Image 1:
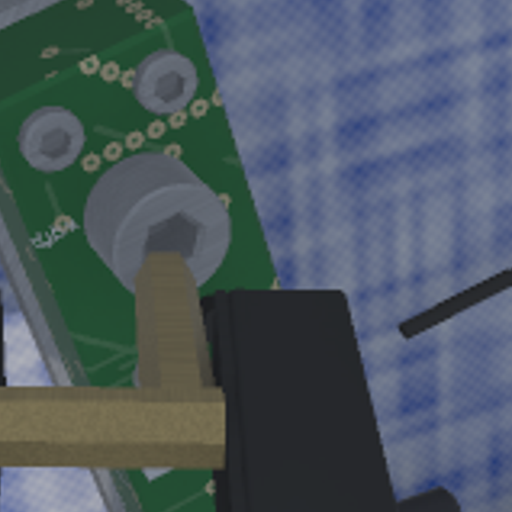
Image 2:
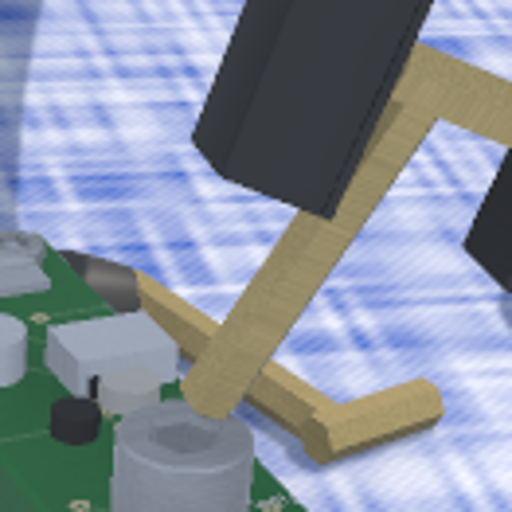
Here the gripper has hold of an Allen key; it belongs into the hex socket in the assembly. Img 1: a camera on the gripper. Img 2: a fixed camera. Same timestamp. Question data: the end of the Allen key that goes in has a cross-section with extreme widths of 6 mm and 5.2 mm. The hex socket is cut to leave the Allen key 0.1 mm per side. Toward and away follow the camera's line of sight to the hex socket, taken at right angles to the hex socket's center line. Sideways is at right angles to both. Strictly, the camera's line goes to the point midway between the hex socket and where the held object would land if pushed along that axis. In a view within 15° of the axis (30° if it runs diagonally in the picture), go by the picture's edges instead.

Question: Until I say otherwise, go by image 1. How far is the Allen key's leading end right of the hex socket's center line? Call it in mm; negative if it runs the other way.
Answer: -2.8
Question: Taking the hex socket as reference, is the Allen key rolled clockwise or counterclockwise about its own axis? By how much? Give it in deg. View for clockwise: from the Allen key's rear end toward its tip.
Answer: 22° clockwise
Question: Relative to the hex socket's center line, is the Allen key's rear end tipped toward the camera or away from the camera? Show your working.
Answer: Tip at [164, 277]
30 mm back along its center line: [176, 381]
If it were straight, that would be at [311, 445]
The difference has a component of 111.9 px toward the camera
At about 9.18 px/mm, that's 111.9 / 9.18 = 12.2 mm
Its rear end leans asin(12.2 / 30) = 24° that way, so its tip points away from the camera
Final answer: toward
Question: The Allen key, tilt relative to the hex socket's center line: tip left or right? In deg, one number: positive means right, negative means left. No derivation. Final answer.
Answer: 9
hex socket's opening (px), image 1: [174, 244]
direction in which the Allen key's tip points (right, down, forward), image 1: [0.02, -0.23, 0.97]
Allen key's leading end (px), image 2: [205, 399]
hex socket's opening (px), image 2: [185, 433]
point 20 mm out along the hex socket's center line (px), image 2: [201, 237]
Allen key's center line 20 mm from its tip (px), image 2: [310, 247]
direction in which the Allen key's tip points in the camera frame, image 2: [-0.49, 0.65, 0.58]
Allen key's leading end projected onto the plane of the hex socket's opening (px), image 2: [203, 422]
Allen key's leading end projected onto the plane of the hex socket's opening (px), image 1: [154, 266]
